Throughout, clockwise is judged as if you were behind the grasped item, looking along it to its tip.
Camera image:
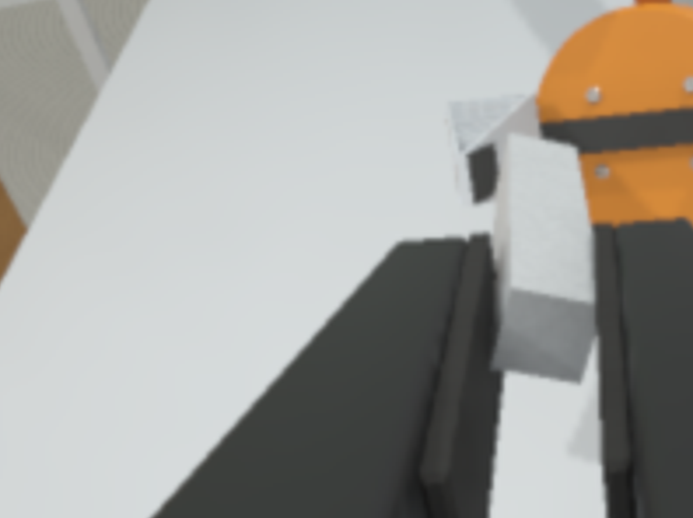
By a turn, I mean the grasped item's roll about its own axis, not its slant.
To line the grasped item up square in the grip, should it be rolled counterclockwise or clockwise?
Counterclockwise
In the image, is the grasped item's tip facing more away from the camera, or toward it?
Away
